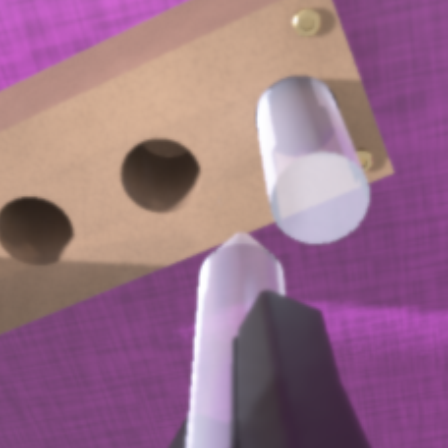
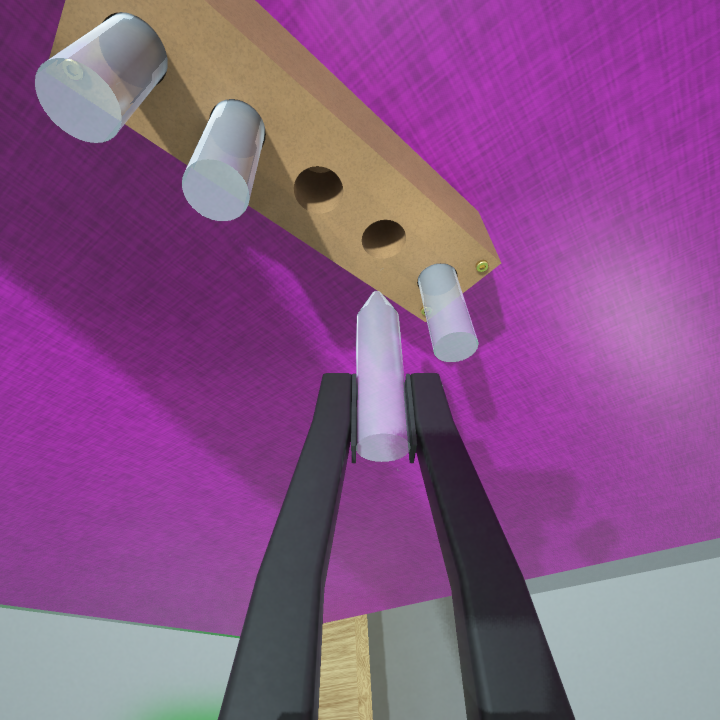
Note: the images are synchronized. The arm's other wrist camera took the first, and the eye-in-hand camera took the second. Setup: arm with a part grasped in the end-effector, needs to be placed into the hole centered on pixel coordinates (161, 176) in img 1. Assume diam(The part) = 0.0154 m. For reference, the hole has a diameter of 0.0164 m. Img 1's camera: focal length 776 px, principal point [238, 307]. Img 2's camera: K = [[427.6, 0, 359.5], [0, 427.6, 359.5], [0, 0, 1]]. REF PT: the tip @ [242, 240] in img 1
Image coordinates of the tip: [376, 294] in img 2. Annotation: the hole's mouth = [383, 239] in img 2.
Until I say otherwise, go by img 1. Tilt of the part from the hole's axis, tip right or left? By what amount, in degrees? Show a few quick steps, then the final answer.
Tip at [242, 240]
20 mm back along its center line: [242, 297]
If it were straight, that would be at [245, 293]
The difference has a component of 3.5 px left
At about 5.55 px/mm, that's 3.5 / 5.55 = 0.6 mm
Its back end leans asin(0.6 / 20) = 2° that way, so its tip points right
So: right, 2 deg
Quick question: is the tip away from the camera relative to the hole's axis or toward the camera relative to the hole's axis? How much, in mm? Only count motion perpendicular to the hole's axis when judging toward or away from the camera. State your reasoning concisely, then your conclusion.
Img 1: tip at [242, 240], hole at [161, 176]
Img 2: tip at [376, 294], hole at [383, 239]
Let g be the gap along the axis, d the offset away from img 1's camera, and s the offset to the right in img 1
s ≈ 16.6 mm
In img 1 it looks 10.2 mm out along the axis: 0.41 g + 0.91 d - 0.12 s = 10.2
In img 2 it looks 19.8 mm out along the axis: 0.55 g + 0.18 d + 0.81 s = 19.8
Solving: g = 8.4 mm, d = 9.6 mm
So: away, 9.6 mm
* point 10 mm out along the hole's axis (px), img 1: [158, 197]
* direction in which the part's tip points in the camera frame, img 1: [0.00, -0.58, 0.81]
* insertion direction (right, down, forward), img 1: [-0.03, -0.55, 0.84]
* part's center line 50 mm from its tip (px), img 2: [381, 398]
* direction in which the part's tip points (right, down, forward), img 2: [0.00, -0.74, 0.67]
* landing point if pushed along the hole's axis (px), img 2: [375, 281]
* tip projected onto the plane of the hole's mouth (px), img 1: [240, 222]
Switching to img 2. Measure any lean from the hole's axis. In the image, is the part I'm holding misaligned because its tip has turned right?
Yes
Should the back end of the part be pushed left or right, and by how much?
Right, 3°
